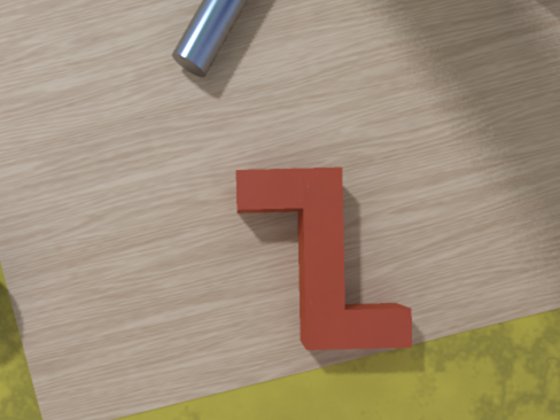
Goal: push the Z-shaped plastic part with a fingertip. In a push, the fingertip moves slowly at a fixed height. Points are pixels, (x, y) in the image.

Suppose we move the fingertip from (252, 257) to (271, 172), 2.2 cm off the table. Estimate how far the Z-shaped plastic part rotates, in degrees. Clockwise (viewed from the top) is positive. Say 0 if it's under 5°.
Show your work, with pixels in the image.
In the image, it goes mostly up.
The center of mass is at (320, 258).
The push's line passes left of the center of mass.
Pushing up, left of the center of mass, turns it clockwise.
Answer: 17
